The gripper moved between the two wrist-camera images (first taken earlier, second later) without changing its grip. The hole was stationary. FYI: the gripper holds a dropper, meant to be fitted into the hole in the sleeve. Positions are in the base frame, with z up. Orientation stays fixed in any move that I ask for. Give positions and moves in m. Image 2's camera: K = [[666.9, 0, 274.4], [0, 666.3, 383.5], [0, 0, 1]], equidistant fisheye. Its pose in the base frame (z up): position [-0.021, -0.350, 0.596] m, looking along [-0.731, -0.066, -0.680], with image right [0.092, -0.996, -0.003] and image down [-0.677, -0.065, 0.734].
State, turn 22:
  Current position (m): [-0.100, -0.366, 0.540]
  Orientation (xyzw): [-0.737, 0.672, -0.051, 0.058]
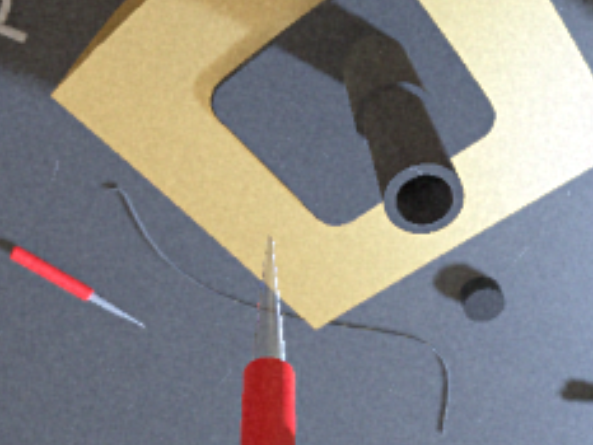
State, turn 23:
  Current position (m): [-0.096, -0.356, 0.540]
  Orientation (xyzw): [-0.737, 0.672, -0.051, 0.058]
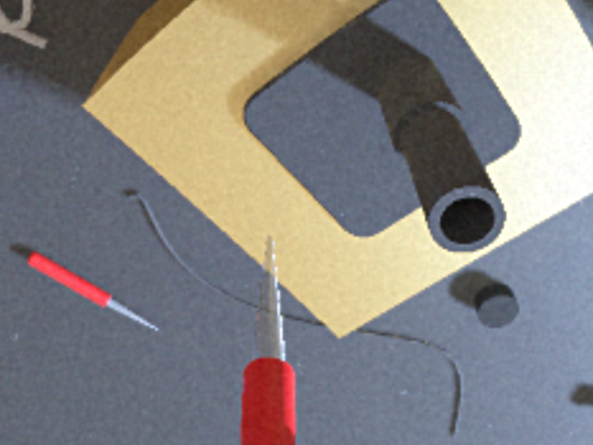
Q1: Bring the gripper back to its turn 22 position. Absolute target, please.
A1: [-0.100, -0.366, 0.540]
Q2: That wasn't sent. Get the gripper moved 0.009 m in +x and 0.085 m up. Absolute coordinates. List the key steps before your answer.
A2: Now at [-0.096, -0.356, 0.540]
Move by [0.009, 0.000, 0.085]
x: -0.096 + 0.009 = -0.087
y: -0.356 + 0.000 = -0.356
z: 0.540 + 0.085 = 0.625
So: [-0.087, -0.356, 0.625]
